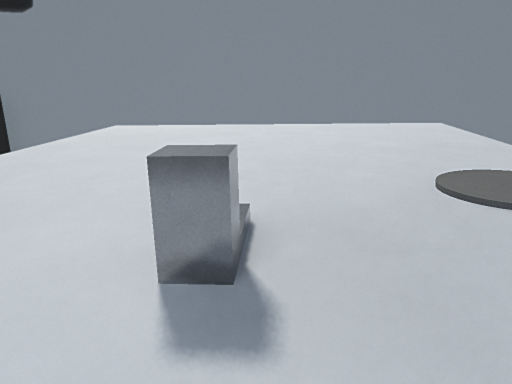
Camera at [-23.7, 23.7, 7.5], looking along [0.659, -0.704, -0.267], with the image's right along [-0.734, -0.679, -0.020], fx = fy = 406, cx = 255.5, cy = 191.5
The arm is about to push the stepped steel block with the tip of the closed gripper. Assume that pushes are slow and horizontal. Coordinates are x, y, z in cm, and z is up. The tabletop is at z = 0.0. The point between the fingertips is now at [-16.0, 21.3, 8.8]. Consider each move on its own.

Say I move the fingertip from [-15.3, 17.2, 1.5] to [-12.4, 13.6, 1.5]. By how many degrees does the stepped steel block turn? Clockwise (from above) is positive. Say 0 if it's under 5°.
-16

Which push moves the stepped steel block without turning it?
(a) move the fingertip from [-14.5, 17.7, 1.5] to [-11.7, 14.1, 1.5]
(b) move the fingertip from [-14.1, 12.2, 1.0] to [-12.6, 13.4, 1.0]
(a)

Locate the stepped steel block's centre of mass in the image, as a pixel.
[204, 216]

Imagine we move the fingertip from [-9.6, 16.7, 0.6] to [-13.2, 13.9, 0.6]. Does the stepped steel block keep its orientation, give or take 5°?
No.

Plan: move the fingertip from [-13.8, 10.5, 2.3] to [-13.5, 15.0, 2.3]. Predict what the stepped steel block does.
It slides, and turns clockwise by about 15° (seen from above).

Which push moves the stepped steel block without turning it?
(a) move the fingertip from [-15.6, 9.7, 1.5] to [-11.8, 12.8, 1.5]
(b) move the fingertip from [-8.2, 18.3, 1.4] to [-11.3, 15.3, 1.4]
(a)
